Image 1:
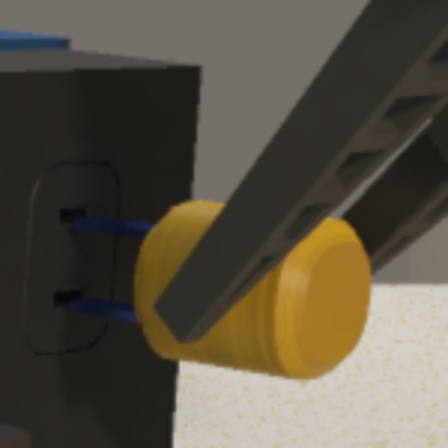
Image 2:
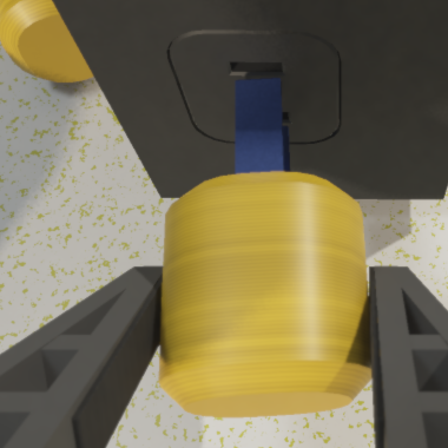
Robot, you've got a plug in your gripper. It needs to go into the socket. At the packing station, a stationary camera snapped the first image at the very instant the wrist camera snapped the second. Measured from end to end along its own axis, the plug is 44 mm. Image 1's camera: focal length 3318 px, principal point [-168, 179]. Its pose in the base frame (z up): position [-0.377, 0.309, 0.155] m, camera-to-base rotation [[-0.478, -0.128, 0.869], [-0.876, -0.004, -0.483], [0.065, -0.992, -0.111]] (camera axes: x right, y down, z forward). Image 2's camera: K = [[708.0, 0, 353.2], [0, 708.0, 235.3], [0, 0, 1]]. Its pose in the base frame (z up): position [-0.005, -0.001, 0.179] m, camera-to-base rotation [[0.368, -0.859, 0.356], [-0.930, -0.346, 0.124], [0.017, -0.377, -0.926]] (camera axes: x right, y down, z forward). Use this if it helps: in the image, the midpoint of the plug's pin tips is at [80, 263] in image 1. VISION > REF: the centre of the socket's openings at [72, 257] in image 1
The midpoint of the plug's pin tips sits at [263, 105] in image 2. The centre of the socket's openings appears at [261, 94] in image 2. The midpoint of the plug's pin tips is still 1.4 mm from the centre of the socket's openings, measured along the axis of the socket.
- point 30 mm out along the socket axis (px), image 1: [237, 285]
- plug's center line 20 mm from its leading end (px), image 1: [194, 280]
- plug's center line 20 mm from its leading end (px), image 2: [265, 229]
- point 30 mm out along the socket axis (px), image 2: [249, 287]
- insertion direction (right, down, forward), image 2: [0.00, -0.93, 0.38]
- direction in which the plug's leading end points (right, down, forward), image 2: [-0.06, -0.92, 0.38]
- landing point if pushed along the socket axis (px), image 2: [264, 97]
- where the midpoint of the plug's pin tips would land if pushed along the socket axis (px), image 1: [73, 261]
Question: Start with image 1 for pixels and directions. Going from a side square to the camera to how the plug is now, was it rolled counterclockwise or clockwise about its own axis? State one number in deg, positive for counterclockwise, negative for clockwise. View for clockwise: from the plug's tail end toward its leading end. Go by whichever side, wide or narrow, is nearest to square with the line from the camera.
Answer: 10
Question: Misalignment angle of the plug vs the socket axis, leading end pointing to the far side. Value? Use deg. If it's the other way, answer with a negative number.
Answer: -4
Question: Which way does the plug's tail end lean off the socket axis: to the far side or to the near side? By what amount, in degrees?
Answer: far side, 4 degrees
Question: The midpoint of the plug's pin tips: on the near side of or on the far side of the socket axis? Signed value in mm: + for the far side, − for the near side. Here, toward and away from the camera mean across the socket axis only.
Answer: 0.5
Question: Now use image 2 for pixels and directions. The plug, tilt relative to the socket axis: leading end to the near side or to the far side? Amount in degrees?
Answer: far side, 1 degree
